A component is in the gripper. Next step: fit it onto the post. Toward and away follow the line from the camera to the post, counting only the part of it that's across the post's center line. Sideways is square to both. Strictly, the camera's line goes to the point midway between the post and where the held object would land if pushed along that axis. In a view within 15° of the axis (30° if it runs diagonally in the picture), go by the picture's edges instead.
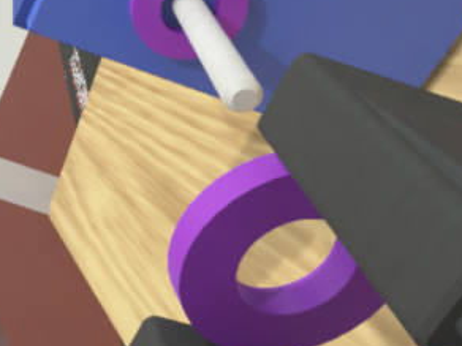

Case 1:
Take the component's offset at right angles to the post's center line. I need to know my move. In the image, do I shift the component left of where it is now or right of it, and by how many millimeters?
Right of it, 5.4 mm
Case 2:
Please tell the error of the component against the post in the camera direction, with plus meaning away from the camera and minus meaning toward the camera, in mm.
-10.6 mm
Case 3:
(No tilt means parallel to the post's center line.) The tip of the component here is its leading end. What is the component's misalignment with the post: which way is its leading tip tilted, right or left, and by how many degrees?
Left, 6.8 degrees
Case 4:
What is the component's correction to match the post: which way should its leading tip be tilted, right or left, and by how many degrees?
Right, 6.8 degrees
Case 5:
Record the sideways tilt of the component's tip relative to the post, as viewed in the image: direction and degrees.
Left, 6.8°
